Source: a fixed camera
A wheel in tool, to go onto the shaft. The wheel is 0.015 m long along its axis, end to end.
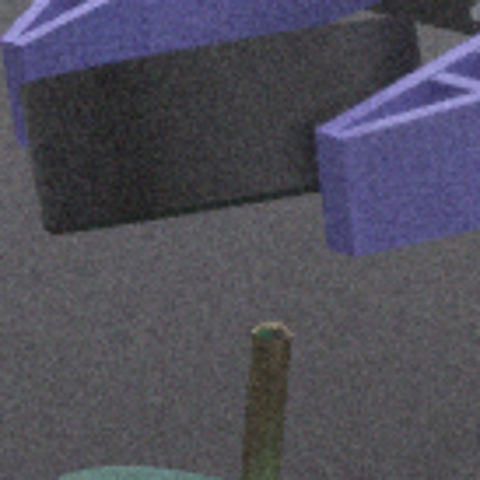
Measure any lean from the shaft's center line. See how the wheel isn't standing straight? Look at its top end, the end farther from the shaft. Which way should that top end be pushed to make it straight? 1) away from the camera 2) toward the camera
2
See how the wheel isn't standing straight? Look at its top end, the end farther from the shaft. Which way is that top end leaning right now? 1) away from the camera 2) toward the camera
1
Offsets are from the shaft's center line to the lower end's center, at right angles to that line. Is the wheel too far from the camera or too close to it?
Too far from the camera, by 3.6 mm.
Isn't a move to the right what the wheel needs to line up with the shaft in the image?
Yes
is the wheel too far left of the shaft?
yes
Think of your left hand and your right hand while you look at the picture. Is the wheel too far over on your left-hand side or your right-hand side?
It's too far over on the left-hand side.
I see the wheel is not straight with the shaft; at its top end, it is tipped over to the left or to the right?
It is tipped to the left.
